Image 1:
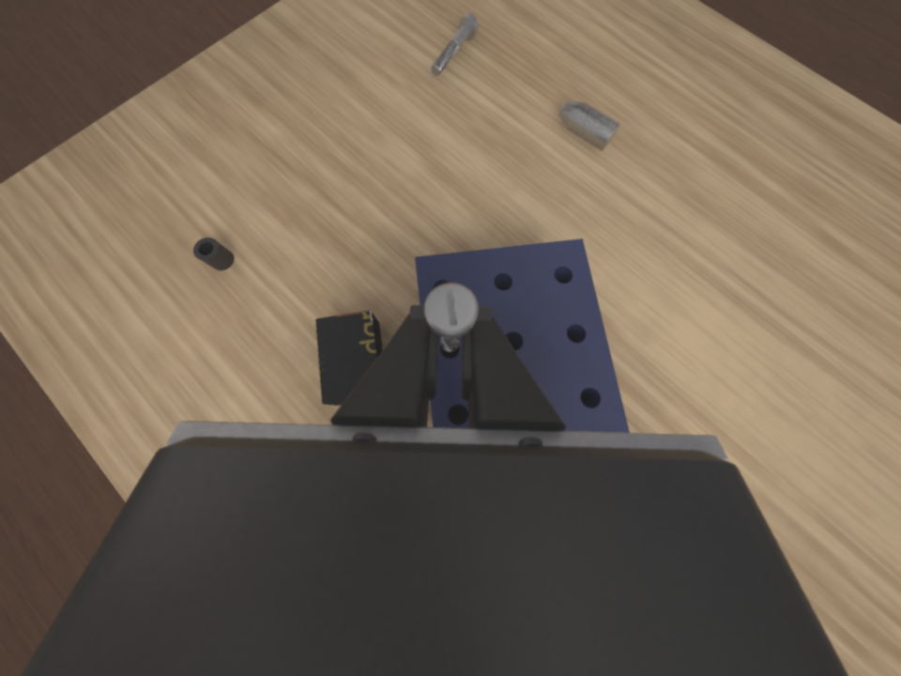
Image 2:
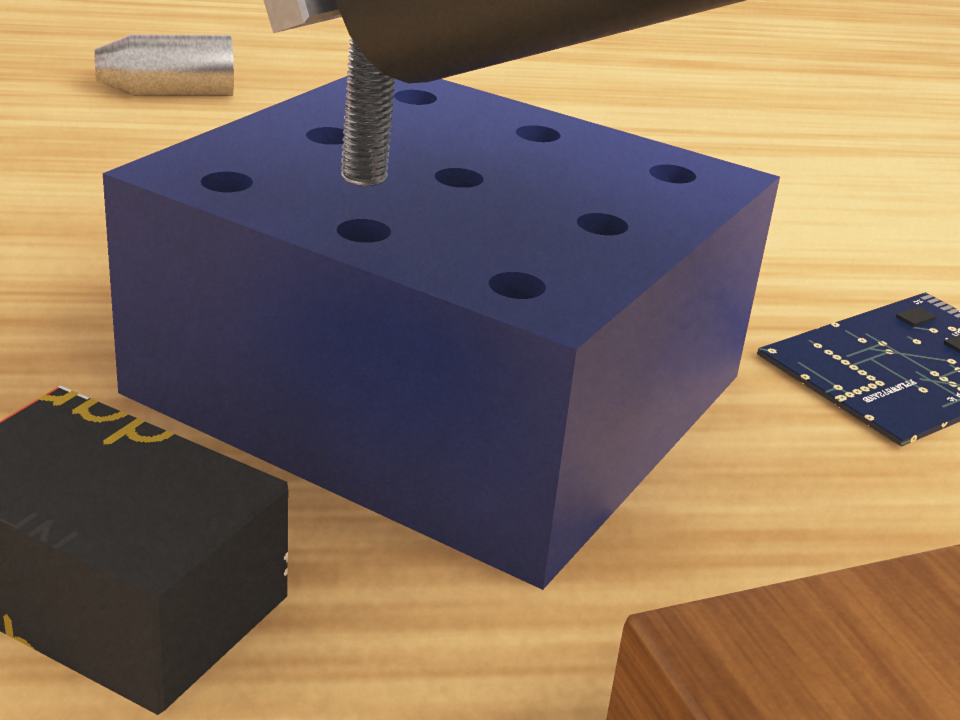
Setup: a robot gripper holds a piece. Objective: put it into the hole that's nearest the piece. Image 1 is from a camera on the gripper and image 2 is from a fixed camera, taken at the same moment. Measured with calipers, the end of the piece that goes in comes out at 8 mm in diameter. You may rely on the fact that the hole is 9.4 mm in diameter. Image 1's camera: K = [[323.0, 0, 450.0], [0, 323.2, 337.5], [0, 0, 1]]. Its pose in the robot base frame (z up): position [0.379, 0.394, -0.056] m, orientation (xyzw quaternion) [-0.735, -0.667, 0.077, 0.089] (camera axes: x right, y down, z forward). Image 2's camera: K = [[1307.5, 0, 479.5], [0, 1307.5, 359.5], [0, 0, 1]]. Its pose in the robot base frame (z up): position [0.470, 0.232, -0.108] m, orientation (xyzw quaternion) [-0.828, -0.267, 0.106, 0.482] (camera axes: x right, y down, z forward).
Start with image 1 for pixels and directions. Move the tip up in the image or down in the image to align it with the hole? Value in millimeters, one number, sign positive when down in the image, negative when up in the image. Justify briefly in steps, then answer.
Tip at (450, 343), hole at (449, 348)
Gap along the axis ≈ 9.8 mm
Pushed straight in, it lands at (449, 347)
Its miss has a component of 1.0 px up in the image
Scale that way ≈ 2.06 px/mm
Offset = 1.0 / 2.06 = 0.5 mm
Final answer: 0.5

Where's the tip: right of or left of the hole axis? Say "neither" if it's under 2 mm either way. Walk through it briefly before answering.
Tip at (450, 343), hole at (449, 348)
Gap along the axis ≈ 9.8 mm
Pushed straight in, it lands at (449, 347)
Its miss has a component of 0.0 px right
Scale that way ≈ 2.1 px/mm
Offset = 0.0 / 2.1 = 0.0 mm
Final answer: neither

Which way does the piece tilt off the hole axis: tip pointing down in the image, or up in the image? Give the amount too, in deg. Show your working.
Tip at (450, 343)
50 mm back along its center line: (451, 312)
If it were straight, that would be at (451, 306)
The difference has a component of 6.0 px down in the image
At about 3.22 px/mm, that's 6.0 / 3.22 = 1.9 mm
Its tail end leans asin(1.9 / 50) = 2° that way, so its tip points up in the image
Final answer: 2° up
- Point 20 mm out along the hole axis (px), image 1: (450, 339)
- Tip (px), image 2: (363, 176)
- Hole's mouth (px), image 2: (363, 230)
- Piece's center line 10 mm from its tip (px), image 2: (367, 121)
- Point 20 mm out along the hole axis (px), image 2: (368, 120)
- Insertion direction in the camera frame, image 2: [-0.08, 0.85, 0.51]
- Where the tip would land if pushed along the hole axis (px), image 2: (361, 229)
